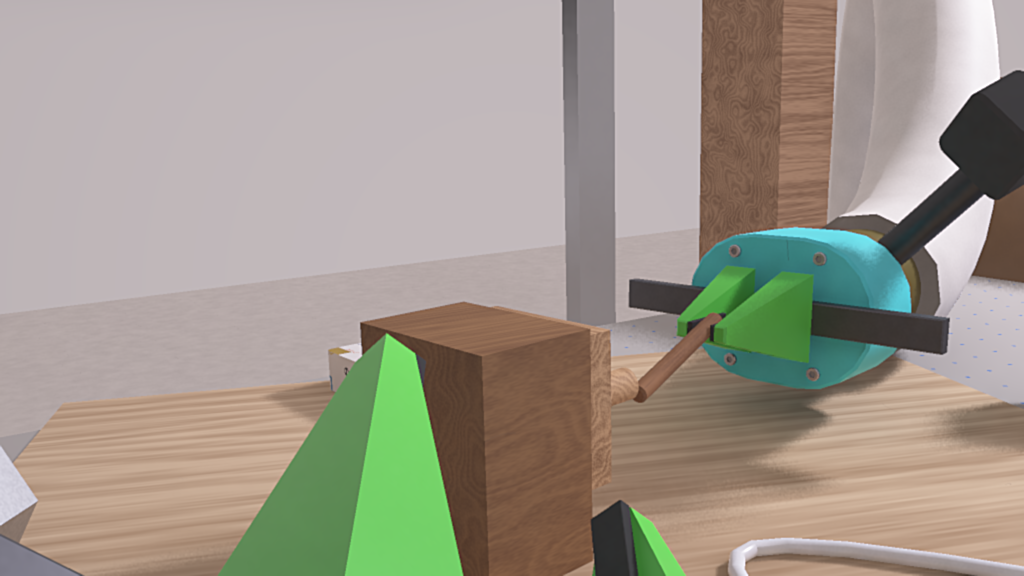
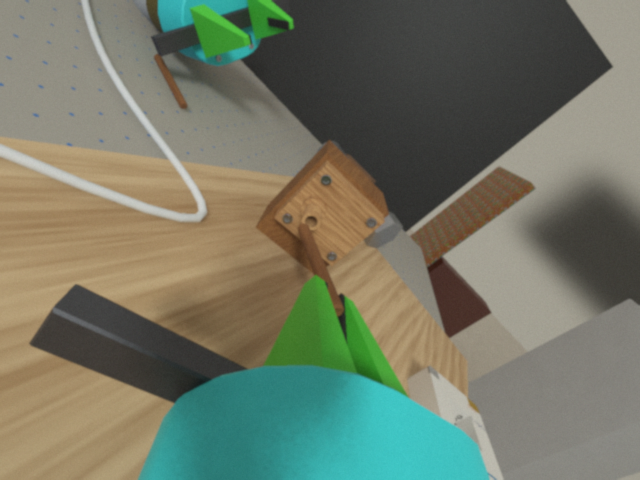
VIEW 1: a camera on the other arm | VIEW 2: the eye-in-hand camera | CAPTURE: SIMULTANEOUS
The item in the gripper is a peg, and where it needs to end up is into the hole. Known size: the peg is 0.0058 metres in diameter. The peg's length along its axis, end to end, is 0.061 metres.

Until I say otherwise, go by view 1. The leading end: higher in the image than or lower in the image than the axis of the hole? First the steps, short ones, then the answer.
Leading end at (636, 395), hole at (625, 383)
Gap along the axis ≈ 3.3 mm
Pushed straight in, it lands at (629, 397)
Its miss has a component of 14.6 px toward the bottom of the picture
Scale that way ≈ 3.46 px/mm
Offset = 14.6 / 3.46 = 4.2 mm
So: lower
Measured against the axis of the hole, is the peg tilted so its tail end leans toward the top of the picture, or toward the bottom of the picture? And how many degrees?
up, 15°
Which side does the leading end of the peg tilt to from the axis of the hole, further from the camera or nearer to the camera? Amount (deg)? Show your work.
Leading end at (636, 395)
50 mm back along its center line: (703, 331)
If it were straight, that would be at (736, 361)
The difference has a component of 17.2 px further from the camera
At about 2.41 px/mm, that's 17.2 / 2.41 = 7.1 mm
Its tail end leans asin(7.1 / 50) = 8° that way, so its leading end points nearer to the camera
So: nearer, 8°
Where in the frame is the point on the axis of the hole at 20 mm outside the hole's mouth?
(669, 369)
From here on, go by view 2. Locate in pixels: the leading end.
(303, 227)
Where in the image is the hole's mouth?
(311, 221)
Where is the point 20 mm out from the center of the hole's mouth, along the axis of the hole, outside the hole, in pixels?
(307, 240)
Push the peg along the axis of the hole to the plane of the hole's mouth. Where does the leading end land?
(303, 224)
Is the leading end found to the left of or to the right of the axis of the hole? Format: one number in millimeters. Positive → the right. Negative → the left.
-3.2
